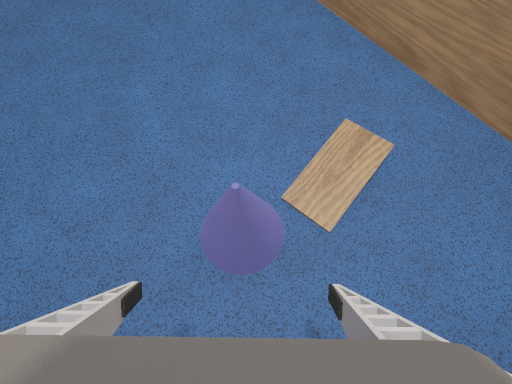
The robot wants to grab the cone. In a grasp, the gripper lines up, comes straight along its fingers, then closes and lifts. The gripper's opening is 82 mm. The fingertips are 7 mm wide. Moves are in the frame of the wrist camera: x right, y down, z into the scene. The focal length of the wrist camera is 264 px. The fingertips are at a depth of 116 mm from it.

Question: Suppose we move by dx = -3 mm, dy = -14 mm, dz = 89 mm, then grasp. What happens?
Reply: It slips out of the fingers as they lift.
